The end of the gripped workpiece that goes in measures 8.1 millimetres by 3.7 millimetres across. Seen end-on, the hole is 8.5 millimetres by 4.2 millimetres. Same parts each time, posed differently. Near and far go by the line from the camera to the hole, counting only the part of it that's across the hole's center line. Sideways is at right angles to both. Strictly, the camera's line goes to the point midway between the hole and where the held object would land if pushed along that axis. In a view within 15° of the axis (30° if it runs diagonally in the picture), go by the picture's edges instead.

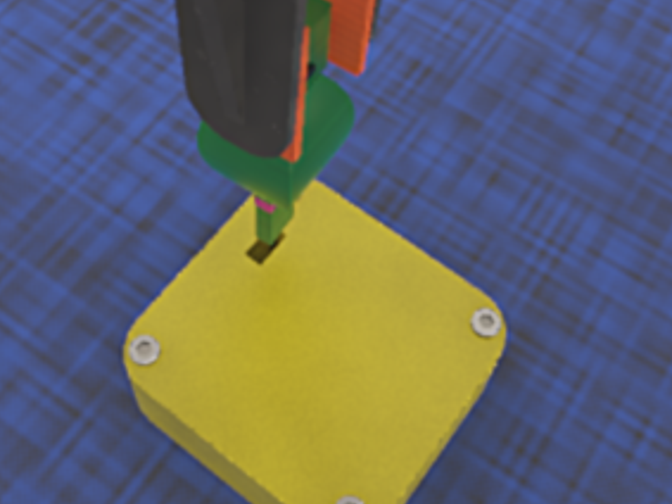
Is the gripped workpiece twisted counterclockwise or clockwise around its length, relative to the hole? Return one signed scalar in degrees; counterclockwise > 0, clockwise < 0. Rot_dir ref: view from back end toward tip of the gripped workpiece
4

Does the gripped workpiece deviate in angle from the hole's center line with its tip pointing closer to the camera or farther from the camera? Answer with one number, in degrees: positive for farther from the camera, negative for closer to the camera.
-6

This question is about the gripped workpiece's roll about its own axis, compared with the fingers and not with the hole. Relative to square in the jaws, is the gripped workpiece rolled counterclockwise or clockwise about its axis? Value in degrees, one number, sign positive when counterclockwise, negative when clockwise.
-1
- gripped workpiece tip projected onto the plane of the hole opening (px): (274, 248)

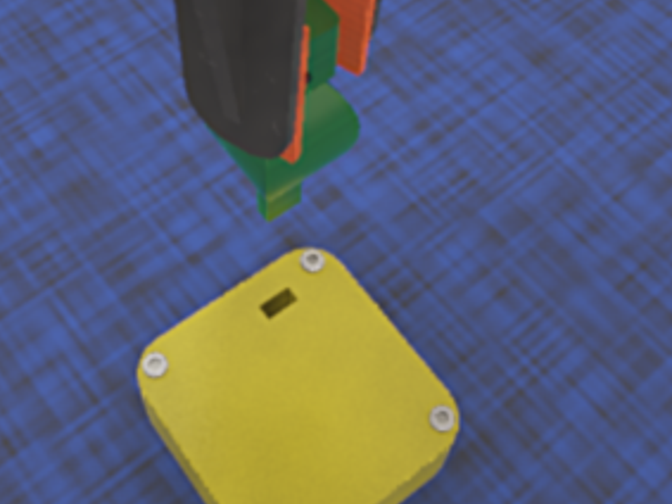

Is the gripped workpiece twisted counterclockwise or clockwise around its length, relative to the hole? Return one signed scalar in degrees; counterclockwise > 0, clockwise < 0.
0

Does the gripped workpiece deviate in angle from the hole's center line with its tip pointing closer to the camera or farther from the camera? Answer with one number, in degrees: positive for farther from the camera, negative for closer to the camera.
0

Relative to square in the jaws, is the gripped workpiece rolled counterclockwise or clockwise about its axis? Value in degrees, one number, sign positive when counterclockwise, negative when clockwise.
-21
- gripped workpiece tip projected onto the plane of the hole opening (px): (278, 311)

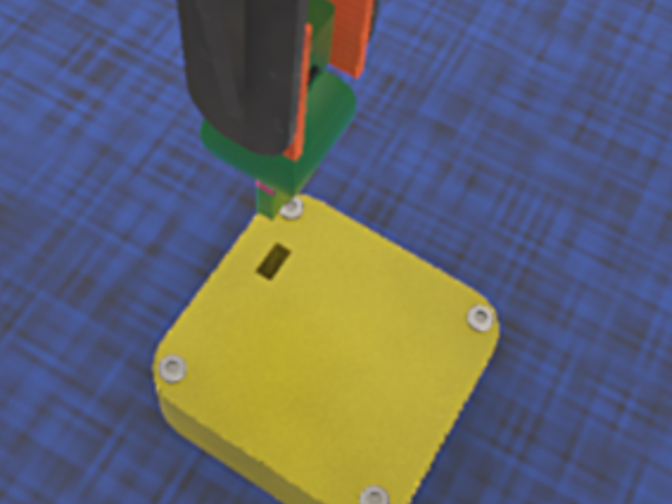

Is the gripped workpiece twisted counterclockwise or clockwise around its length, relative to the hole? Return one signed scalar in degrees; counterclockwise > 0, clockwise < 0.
0

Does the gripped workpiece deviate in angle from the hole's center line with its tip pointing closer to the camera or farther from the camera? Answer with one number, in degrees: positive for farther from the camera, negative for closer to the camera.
0

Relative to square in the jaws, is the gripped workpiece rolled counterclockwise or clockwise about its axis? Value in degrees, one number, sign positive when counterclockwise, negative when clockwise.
0
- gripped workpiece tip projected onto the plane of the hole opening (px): (273, 261)

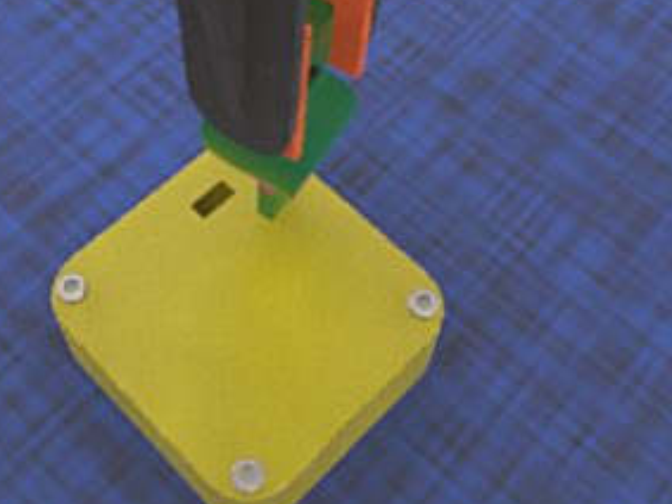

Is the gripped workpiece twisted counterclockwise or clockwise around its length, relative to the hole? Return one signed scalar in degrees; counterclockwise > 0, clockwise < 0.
13

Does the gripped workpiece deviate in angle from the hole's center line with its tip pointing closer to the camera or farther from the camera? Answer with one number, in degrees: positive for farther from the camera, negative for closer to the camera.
1

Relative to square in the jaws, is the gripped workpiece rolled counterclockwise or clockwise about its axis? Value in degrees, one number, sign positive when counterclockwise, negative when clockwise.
0
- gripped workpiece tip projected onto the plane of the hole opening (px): (275, 204)

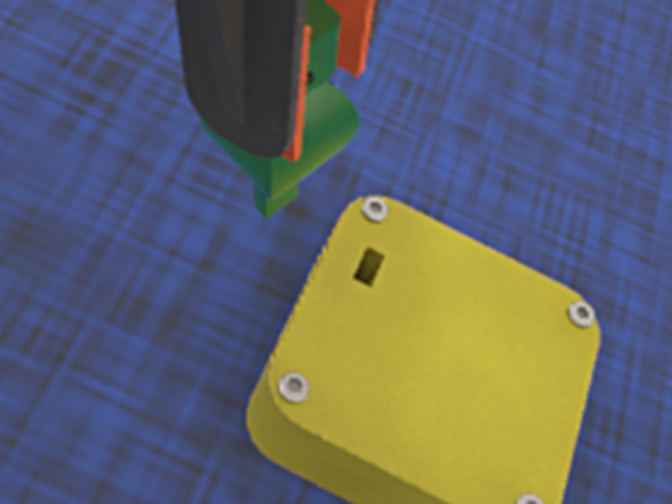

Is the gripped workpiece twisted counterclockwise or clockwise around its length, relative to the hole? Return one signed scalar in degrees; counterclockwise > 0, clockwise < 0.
-25

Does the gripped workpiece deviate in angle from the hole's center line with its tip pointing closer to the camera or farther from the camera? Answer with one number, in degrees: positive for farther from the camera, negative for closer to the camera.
9

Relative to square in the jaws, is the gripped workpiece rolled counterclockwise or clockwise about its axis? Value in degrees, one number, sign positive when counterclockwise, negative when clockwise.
-16
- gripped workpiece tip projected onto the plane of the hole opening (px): (267, 221)

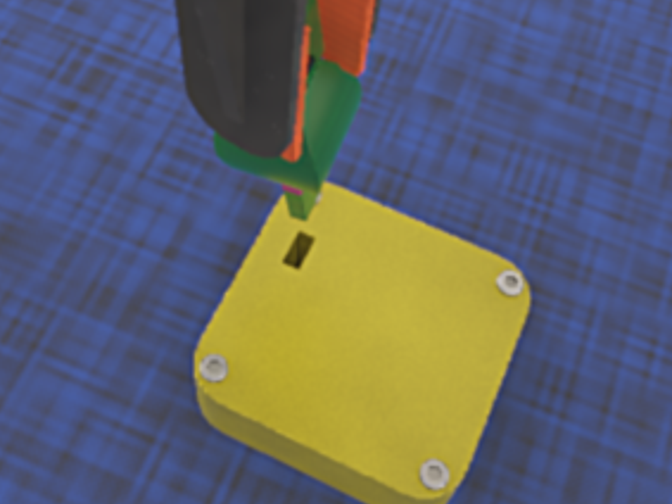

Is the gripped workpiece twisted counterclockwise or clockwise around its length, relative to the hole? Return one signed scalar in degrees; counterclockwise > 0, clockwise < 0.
3

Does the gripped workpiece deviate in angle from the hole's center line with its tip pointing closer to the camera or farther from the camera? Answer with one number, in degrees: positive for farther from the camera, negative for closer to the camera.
0

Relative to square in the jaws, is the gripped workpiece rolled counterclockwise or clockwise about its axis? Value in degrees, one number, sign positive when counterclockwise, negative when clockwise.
10
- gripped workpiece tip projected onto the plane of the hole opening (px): (301, 258)

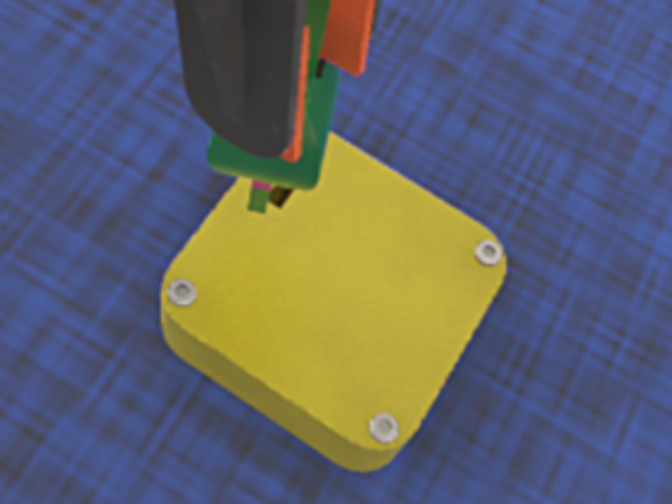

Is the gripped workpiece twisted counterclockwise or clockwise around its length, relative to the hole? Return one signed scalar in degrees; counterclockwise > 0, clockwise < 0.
22

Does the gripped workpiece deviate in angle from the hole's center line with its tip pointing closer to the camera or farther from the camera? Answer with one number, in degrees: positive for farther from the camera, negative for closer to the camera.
-1

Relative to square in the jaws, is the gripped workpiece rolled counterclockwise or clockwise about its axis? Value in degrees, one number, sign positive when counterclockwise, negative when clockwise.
22
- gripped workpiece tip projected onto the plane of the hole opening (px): (253, 230)

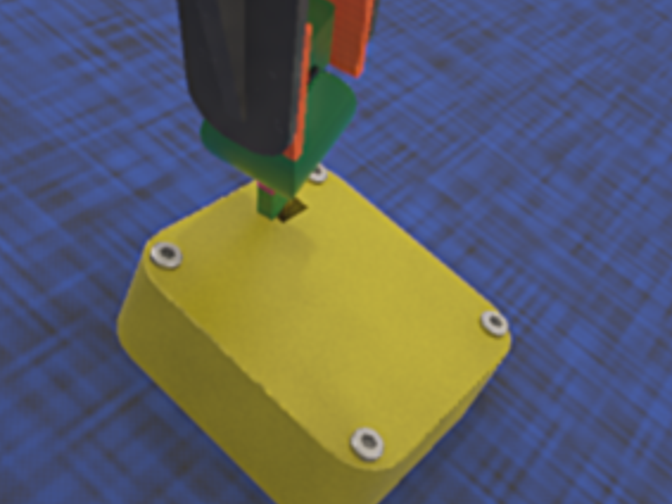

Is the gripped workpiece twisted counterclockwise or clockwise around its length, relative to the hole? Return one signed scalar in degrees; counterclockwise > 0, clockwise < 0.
11

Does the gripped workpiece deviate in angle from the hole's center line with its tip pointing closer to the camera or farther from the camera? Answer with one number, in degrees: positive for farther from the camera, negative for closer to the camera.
24

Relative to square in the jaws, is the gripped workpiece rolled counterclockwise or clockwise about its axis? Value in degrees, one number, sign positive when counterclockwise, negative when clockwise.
0
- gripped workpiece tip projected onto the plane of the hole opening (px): (272, 210)
